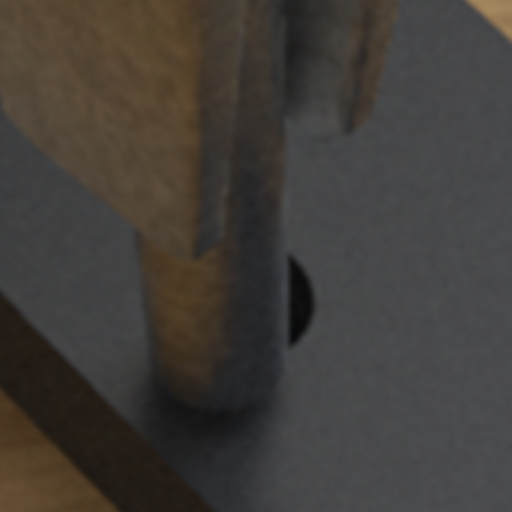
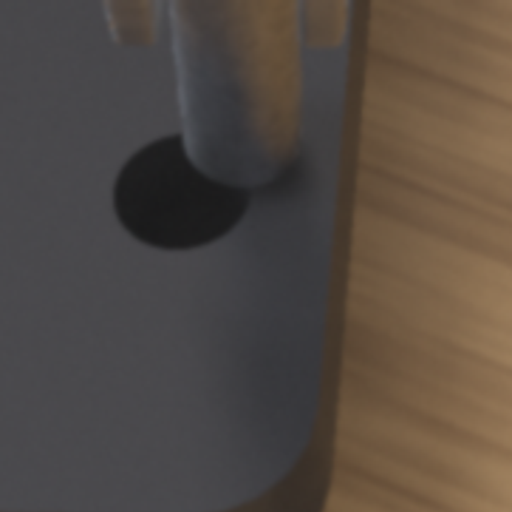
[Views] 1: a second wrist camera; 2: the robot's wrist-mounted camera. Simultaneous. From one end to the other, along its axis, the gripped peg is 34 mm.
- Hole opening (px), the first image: (233, 296)
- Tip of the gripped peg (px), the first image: (218, 351)
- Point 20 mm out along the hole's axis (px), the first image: (257, 41)
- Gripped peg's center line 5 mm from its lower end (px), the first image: (215, 297)
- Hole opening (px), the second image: (182, 191)
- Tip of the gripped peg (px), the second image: (243, 136)
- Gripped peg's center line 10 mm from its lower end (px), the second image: (236, 41)
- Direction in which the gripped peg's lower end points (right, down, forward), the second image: [-0.04, 0.36, 0.93]
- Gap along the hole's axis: 1.6 mm
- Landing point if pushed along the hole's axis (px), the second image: (246, 151)
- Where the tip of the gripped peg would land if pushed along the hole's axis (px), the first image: (216, 368)
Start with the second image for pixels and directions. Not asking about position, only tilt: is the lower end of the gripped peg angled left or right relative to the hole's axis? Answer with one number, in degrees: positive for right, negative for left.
-5
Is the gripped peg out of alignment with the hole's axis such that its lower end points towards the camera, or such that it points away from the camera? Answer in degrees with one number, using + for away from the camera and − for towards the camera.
+3
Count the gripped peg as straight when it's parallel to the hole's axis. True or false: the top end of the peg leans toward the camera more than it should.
True
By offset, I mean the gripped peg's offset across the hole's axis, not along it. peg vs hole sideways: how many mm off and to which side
5.0 mm, right
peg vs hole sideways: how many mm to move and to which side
5.0 mm, left
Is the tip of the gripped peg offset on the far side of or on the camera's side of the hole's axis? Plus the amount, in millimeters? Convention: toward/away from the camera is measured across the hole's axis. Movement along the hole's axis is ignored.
Far side, 2.1 mm
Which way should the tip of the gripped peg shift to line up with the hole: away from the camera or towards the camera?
Towards
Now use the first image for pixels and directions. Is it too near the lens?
Yes
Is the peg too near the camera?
Yes
